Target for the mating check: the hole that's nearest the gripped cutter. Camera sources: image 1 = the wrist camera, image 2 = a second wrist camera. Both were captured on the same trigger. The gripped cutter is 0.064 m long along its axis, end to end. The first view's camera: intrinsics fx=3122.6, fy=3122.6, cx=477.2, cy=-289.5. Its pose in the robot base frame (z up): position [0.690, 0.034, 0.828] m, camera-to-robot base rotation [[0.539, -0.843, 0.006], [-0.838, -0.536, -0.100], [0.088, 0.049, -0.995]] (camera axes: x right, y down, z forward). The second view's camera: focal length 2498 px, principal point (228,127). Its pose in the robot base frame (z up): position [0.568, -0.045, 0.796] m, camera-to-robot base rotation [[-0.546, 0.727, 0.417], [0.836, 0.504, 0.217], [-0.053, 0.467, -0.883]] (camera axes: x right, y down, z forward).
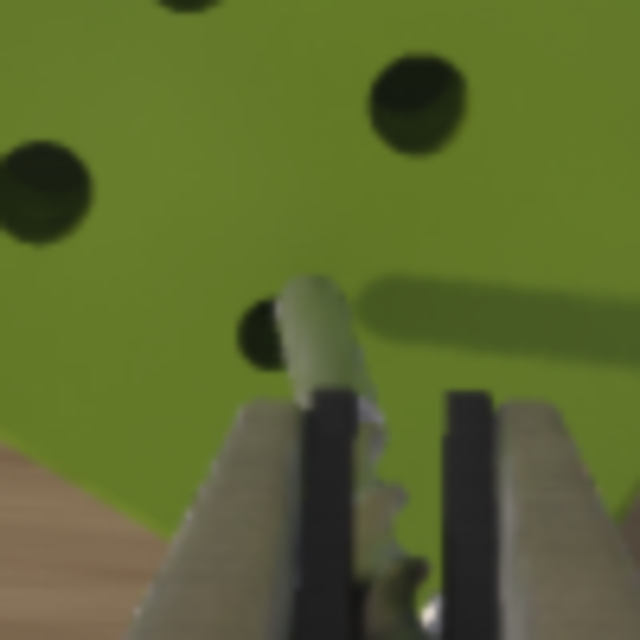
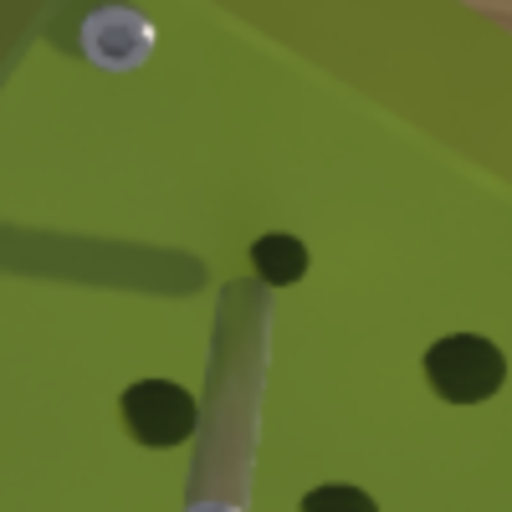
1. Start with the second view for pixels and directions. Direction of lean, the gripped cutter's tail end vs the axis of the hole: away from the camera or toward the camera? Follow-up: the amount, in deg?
0°

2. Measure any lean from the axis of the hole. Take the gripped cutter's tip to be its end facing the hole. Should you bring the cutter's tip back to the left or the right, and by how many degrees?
The left, 2°

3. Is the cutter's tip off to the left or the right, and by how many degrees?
The right, 2°

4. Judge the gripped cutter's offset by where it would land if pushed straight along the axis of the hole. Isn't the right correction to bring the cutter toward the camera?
Yes

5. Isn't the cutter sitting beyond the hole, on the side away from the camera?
Yes

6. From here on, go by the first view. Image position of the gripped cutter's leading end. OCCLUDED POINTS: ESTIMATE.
(310,306)

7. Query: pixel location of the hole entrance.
(273,335)

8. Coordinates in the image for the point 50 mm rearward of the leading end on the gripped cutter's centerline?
(381,566)

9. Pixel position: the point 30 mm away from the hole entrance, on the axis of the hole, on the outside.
(286,475)

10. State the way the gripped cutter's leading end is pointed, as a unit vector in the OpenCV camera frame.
[-0.12, -0.05, 0.99]

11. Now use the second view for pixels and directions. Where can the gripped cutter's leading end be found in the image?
(246,298)

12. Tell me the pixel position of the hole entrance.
(278,259)

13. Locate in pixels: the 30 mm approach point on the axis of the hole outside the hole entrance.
(262,497)

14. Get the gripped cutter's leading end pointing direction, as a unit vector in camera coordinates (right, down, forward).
[0.08, -0.46, 0.88]

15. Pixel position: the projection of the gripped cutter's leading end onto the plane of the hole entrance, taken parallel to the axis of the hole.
(248,284)

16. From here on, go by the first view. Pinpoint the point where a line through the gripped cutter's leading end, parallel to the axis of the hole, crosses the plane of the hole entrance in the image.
(309,298)
